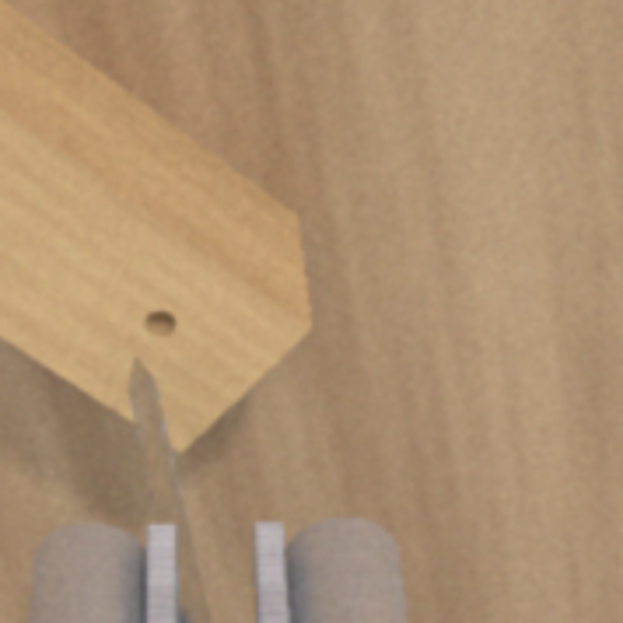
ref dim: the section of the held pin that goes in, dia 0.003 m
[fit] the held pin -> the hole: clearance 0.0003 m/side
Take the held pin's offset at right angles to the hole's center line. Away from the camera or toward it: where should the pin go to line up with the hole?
Away from it
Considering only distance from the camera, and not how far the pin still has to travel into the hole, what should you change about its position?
Move it farther from the camera
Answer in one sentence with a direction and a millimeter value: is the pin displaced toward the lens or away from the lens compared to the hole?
It is displaced 2.2 mm toward the lens.
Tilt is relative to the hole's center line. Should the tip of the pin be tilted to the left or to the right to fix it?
The tip should be tilted to the right.
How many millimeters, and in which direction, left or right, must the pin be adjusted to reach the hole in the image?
2.6 mm, right
